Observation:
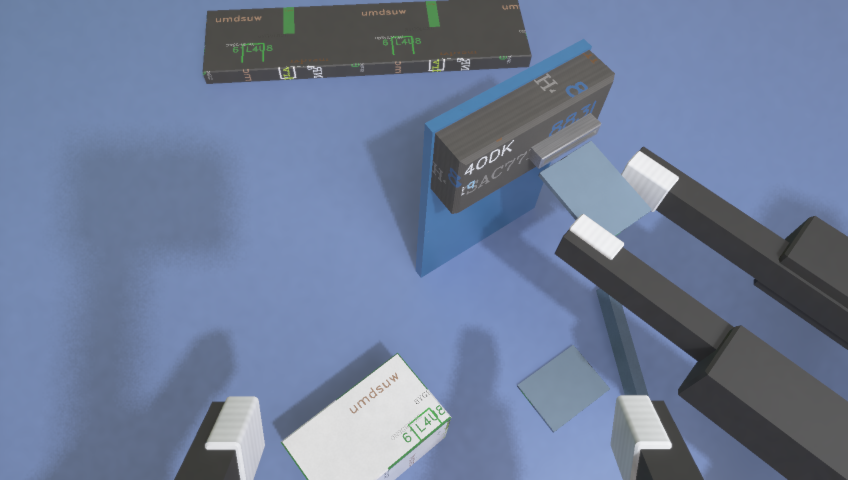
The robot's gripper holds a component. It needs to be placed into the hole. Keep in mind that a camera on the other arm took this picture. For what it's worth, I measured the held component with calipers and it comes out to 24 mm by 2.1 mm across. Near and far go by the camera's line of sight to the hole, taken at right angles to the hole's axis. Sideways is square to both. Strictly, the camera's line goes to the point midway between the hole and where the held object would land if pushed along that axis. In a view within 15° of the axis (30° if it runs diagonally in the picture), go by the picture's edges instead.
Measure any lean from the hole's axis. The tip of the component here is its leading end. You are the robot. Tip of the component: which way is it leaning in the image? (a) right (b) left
a

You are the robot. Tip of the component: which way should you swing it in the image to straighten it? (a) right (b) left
b

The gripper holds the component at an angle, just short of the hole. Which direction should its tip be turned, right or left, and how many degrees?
Left, 3.1 degrees

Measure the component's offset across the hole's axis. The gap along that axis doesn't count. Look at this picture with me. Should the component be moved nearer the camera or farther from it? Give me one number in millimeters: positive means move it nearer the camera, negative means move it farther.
-4.7 mm

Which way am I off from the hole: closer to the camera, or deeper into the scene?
Closer to the camera.

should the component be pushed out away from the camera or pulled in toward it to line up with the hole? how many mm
pushed out away from the camera, 4.7 mm

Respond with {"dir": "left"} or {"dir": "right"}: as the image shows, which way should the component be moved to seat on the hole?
{"dir": "right"}

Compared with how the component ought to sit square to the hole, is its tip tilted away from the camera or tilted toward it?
Toward it
